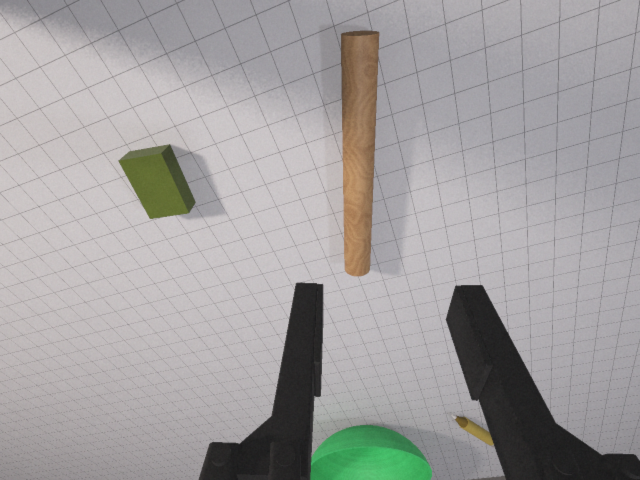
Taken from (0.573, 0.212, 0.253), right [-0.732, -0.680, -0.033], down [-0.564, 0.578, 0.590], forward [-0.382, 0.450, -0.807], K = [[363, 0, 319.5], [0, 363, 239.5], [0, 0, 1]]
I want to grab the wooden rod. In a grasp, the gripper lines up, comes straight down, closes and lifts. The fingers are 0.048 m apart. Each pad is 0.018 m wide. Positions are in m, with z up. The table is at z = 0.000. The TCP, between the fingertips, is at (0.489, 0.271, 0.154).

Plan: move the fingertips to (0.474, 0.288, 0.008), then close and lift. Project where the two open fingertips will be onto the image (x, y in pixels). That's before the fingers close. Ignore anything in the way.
(327, 179) and (392, 179)

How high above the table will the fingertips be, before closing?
0.008 m

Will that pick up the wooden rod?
Yes.

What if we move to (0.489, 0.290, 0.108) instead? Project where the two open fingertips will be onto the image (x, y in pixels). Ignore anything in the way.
(300, 254) and (395, 255)

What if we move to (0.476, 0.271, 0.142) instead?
(346, 295) and (460, 297)
